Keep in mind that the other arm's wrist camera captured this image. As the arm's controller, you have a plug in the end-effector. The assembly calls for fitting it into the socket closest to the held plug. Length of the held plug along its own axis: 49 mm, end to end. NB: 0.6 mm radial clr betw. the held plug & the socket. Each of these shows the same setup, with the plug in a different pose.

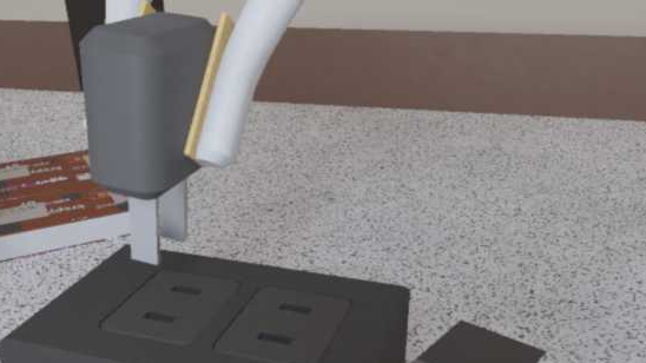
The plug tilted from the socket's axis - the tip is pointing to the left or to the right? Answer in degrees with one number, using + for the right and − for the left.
-5

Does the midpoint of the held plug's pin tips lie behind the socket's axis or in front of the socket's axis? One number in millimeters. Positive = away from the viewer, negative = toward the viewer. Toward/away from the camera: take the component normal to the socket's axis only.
4.2

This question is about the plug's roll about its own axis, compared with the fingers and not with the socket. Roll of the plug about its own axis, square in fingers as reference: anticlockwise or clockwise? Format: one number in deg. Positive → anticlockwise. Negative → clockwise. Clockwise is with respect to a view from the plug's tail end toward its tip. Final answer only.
0
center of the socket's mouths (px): (173, 303)

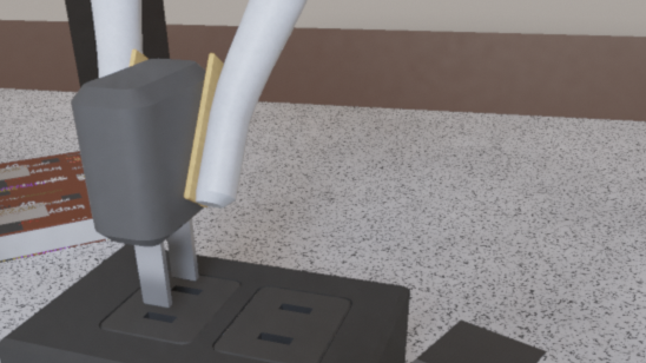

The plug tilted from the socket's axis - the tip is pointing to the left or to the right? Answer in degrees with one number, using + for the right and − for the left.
0

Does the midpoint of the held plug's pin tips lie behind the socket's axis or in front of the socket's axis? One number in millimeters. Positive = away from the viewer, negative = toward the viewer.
0.0

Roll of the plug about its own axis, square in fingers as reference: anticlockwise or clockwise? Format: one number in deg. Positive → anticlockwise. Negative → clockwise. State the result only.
0
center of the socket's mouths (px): (173, 303)

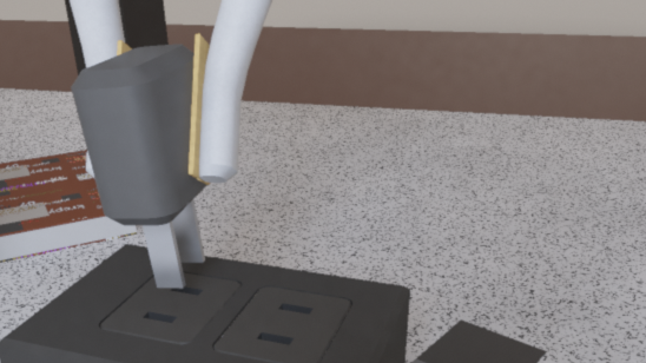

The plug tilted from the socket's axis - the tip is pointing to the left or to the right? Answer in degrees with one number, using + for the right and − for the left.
5

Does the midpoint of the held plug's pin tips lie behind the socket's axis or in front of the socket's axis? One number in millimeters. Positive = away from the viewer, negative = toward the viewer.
3.5

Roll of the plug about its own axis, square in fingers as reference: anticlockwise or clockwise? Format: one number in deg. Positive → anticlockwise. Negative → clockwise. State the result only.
0
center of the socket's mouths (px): (173, 303)

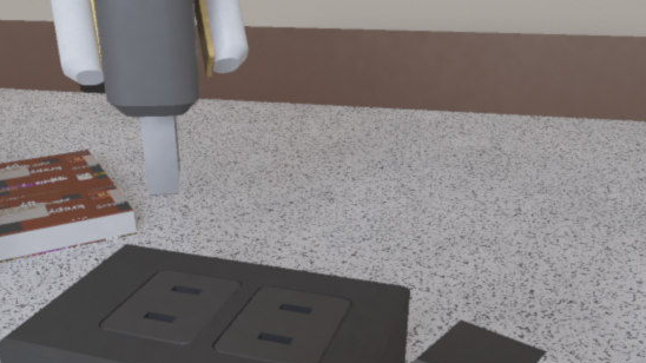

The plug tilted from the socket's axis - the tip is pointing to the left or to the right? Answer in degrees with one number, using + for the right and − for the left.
-2

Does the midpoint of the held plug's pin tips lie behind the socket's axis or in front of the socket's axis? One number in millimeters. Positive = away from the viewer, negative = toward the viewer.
1.6

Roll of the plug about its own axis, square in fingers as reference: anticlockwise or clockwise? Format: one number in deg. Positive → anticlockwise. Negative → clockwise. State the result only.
-7
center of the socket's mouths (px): (173, 303)

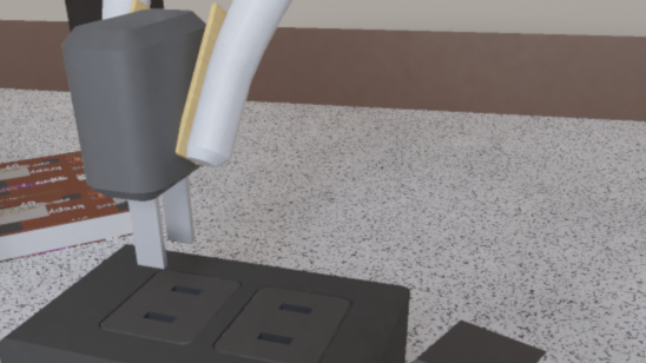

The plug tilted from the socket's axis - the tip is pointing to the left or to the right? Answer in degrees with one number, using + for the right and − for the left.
0

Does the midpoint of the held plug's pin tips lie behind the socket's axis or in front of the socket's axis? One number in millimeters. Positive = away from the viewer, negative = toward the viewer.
-0.2

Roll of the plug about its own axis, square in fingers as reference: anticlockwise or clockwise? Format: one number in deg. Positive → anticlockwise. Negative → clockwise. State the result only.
10
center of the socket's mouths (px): (173, 303)

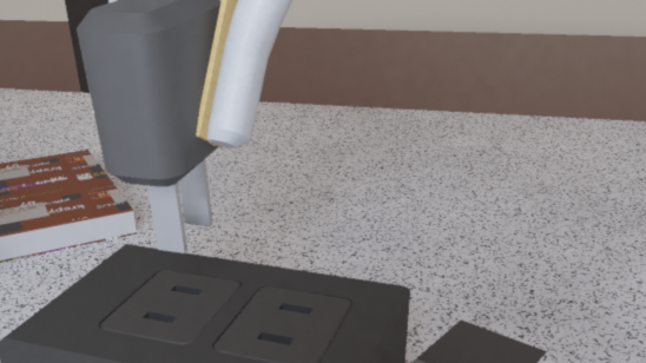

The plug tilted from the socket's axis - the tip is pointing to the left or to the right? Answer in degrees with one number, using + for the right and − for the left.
1

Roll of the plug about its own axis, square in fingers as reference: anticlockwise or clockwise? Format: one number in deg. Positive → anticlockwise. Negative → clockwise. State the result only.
7
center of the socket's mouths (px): (173, 303)

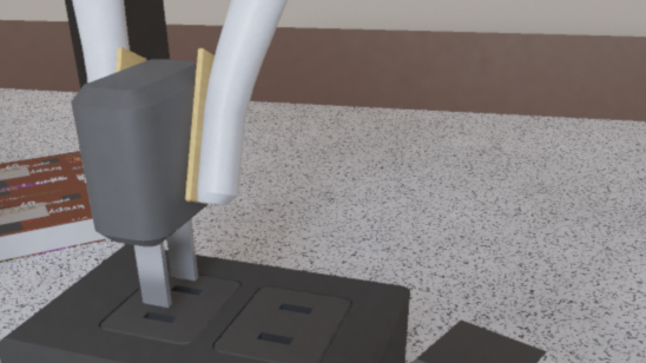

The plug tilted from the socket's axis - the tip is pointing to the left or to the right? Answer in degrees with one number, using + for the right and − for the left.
0

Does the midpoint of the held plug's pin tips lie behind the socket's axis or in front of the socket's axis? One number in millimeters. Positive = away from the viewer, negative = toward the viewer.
0.4

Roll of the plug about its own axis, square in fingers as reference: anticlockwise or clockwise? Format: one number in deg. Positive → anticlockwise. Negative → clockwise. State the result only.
0
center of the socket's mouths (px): (173, 303)

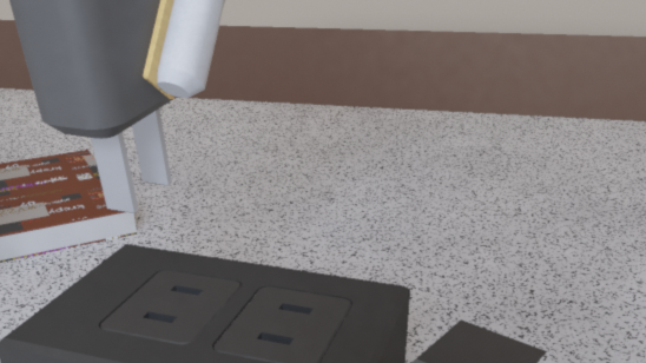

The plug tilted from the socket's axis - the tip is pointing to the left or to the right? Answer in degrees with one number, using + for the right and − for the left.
3

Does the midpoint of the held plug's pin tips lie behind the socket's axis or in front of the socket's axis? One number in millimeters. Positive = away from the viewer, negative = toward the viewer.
-3.5

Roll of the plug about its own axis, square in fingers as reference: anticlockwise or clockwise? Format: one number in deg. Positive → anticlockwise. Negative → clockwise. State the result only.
0
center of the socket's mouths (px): (173, 303)
